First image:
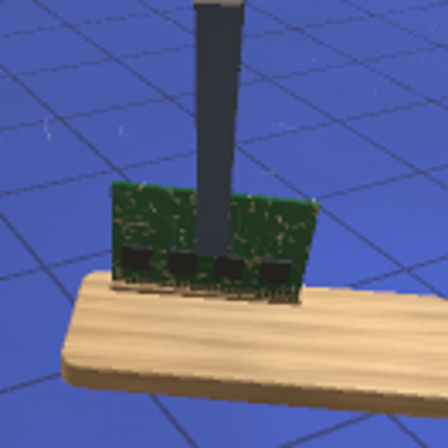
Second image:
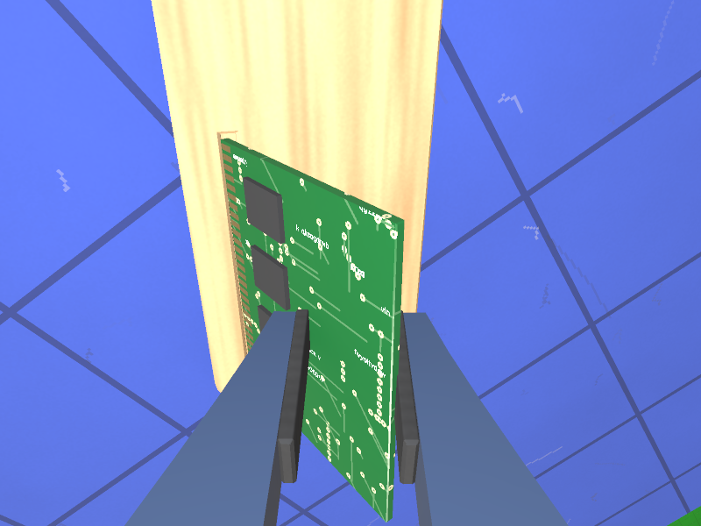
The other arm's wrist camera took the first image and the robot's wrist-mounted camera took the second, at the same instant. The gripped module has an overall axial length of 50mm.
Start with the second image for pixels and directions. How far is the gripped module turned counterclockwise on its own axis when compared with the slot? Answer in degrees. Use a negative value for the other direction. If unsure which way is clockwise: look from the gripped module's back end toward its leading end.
0

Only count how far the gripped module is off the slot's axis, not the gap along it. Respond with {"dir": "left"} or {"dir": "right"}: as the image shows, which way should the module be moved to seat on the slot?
{"dir": "right"}

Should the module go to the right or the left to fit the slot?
It should go to the right.

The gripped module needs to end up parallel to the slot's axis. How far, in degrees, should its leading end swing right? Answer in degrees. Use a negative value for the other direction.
25

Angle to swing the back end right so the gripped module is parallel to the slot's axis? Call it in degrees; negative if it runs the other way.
-25

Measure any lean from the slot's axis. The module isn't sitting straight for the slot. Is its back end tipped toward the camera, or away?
Toward

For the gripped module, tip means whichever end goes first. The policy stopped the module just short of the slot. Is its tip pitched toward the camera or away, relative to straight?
Its tip is pitched away from the camera.

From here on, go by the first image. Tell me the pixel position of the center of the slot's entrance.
(204,294)

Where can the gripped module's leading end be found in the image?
(204,289)

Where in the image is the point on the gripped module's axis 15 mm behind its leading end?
(207,263)

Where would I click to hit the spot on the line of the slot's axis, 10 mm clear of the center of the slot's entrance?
(205,267)

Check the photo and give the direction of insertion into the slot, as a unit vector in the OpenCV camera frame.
[-0.03, 0.90, 0.43]

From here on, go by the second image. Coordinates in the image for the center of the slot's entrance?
(243,268)

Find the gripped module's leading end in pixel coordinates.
(240,271)

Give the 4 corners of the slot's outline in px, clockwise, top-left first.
(220,134), (235,133), (260,370), (249,372)

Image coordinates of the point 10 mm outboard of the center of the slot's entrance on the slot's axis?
(246,292)

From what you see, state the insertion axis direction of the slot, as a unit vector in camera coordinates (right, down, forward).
[-0.23, -0.50, 0.84]

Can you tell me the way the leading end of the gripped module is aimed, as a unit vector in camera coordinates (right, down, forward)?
[-0.61, -0.37, 0.69]

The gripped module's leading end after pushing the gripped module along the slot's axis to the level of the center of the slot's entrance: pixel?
(240,268)

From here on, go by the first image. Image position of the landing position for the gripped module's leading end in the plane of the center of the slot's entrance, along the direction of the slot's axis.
(204,293)

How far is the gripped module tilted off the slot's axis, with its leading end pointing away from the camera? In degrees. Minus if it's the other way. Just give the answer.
25

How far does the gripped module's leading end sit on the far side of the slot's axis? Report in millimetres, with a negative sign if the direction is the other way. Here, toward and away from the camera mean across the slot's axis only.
1

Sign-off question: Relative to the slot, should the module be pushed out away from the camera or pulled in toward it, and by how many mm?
In toward the camera, 1 mm
